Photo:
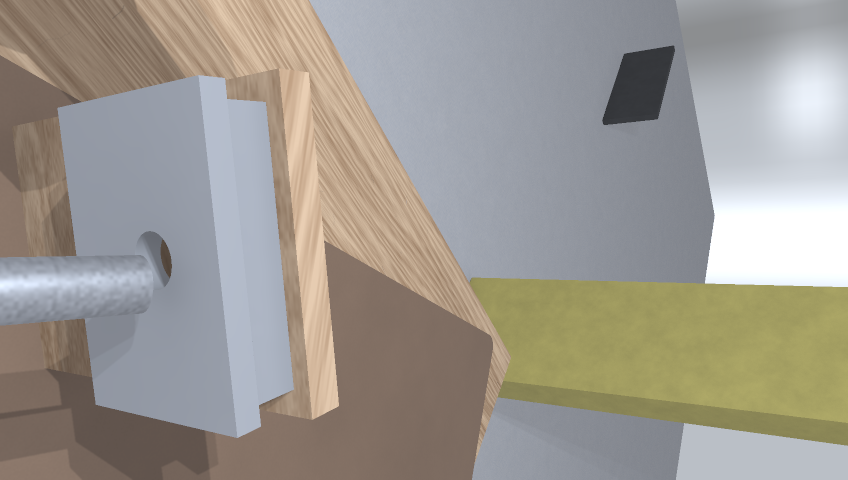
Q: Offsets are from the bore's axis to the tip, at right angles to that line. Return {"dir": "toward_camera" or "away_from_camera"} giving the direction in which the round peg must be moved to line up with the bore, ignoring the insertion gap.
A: {"dir": "away_from_camera"}
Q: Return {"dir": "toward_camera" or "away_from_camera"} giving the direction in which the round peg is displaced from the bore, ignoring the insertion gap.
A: {"dir": "toward_camera"}
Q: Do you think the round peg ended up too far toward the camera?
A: Yes
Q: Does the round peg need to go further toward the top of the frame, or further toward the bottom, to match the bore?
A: Further toward the top
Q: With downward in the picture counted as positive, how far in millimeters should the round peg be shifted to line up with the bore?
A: -4.1 mm
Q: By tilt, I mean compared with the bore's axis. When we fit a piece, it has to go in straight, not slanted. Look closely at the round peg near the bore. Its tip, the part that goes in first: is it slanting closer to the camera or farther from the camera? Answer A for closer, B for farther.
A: A
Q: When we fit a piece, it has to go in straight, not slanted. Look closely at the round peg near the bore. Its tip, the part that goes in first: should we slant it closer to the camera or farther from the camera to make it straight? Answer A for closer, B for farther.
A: B
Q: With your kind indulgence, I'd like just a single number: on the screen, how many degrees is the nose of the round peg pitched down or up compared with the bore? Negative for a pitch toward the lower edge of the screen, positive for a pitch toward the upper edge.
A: -8°
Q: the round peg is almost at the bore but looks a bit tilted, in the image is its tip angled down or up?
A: its tip is angled down.
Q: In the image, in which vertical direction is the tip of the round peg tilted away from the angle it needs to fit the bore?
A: Down
